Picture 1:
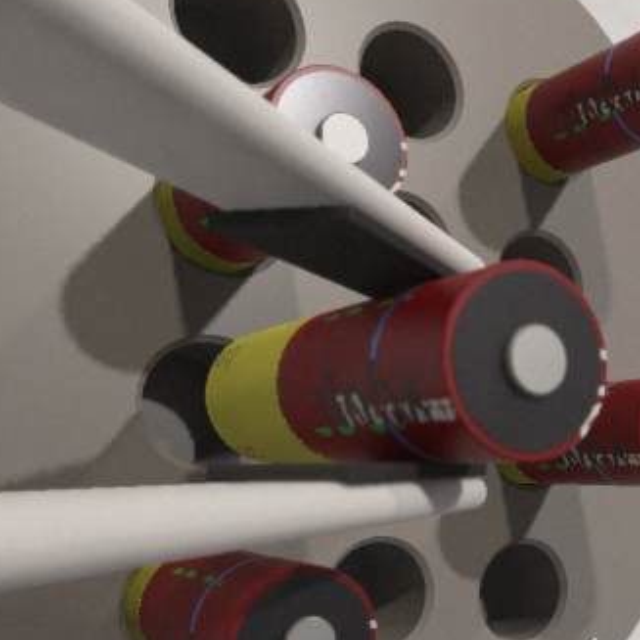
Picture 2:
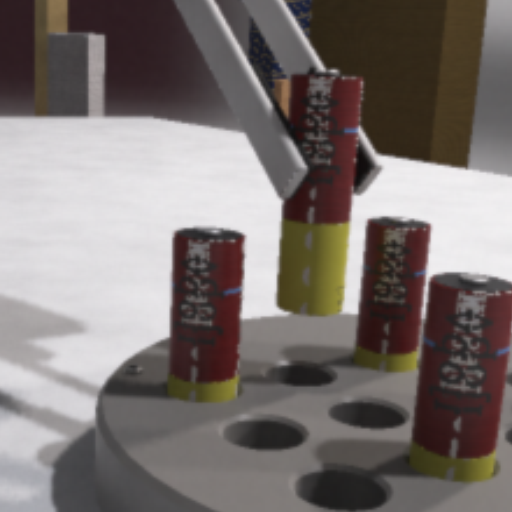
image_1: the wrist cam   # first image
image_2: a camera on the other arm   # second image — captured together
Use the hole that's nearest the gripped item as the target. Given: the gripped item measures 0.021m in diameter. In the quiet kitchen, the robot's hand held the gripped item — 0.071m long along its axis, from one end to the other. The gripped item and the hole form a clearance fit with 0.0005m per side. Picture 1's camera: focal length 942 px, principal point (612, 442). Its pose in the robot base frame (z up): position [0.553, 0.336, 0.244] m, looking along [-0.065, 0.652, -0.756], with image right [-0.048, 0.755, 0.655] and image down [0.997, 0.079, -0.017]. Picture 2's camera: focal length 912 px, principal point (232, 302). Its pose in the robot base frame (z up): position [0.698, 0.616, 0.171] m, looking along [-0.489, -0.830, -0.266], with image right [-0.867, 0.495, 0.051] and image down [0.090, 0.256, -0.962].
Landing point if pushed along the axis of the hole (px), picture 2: (304, 375)
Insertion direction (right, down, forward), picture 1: [-0.65, 0.02, 0.76]
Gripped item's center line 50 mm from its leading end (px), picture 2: (321, 145)
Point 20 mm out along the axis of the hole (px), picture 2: (303, 312)
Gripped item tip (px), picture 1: (273, 397)
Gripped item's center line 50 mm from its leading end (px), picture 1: (433, 374)
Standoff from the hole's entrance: 22.4 mm

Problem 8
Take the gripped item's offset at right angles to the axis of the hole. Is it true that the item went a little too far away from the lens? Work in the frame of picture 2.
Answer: No

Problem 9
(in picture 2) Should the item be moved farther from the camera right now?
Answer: Yes
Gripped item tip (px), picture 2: (309, 307)
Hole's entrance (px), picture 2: (299, 373)
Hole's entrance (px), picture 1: (210, 403)
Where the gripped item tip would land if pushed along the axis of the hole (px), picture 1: (224, 404)
